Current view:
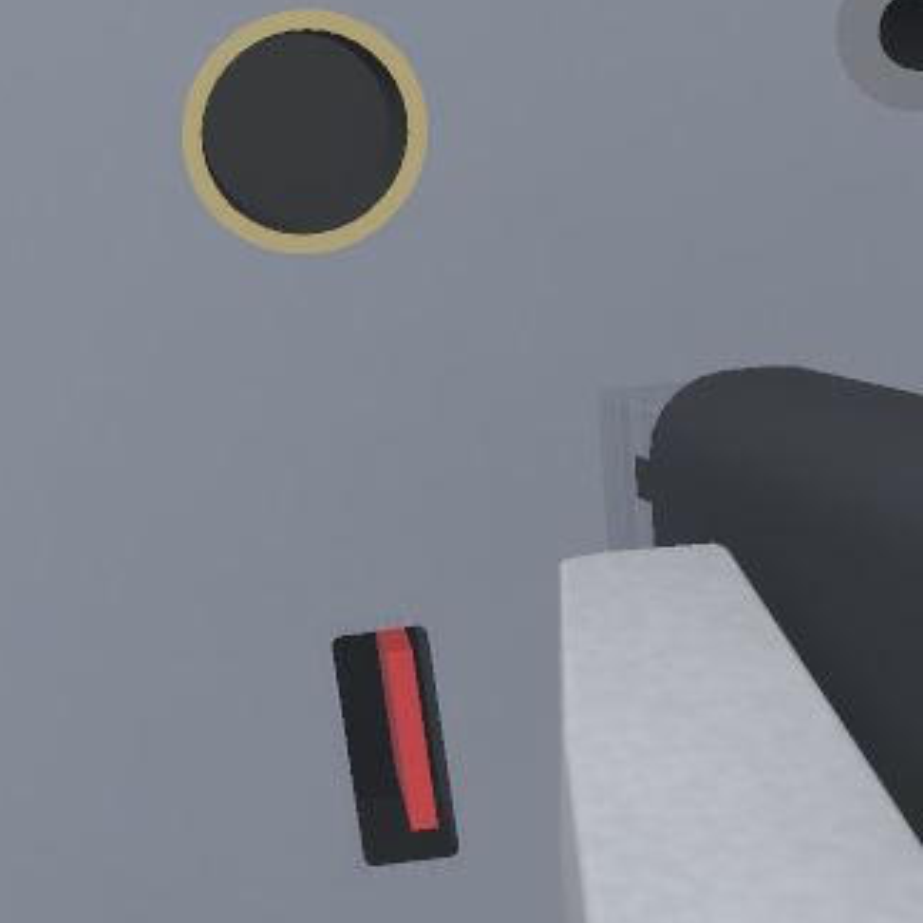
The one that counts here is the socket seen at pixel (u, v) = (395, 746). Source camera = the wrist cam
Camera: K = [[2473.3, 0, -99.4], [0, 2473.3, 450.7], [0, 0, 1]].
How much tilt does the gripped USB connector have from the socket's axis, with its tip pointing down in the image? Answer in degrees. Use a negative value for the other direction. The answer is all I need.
+1.4
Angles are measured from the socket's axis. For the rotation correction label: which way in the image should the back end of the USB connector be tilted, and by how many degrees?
Left, 10.1°
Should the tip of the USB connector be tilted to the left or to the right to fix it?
The tip should be tilted to the right.
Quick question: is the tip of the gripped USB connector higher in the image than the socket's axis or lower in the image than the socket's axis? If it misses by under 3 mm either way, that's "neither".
Higher
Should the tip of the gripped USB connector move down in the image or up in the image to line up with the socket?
Down
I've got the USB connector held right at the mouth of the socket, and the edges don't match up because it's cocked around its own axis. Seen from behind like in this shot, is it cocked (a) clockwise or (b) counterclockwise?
a
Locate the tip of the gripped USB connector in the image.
[651, 513]
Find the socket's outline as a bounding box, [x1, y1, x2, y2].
[330, 624, 460, 867]
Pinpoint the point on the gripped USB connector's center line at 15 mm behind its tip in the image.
[782, 569]
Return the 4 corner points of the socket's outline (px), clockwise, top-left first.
[330, 637], [426, 624], [460, 855], [365, 867]
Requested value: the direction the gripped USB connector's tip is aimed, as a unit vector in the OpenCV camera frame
[-0.05, -0.13, 0.99]
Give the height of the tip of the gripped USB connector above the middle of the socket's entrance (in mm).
10
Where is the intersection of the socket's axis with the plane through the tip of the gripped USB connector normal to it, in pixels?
[410, 801]
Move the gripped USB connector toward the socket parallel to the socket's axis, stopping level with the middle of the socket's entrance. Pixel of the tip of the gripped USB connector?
[616, 478]
